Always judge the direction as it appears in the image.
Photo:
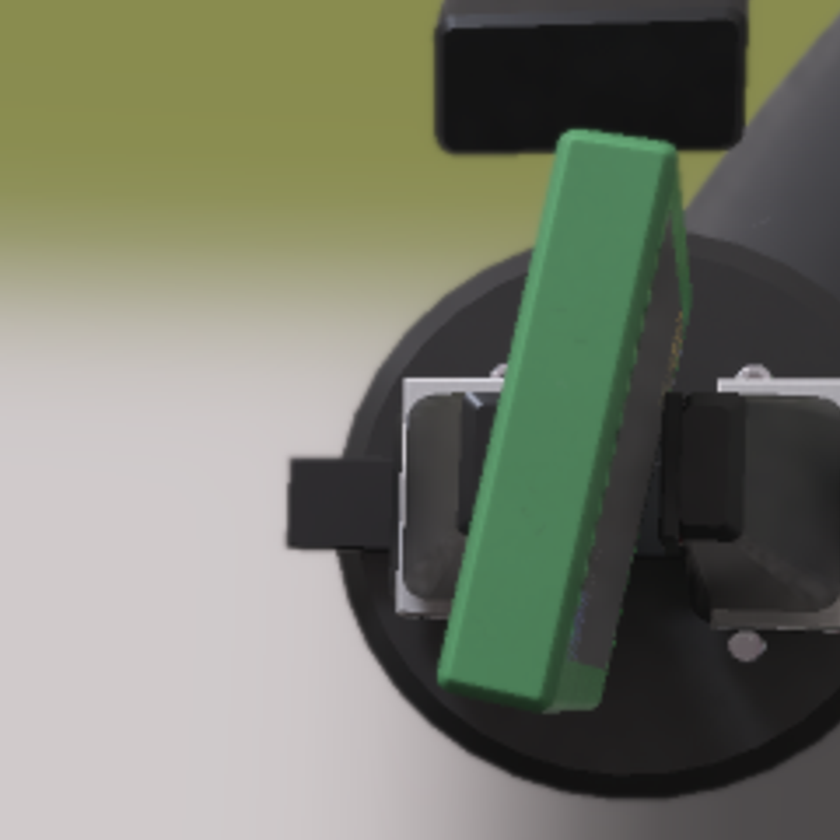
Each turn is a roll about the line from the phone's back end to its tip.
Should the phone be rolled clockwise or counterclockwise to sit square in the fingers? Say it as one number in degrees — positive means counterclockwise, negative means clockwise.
10
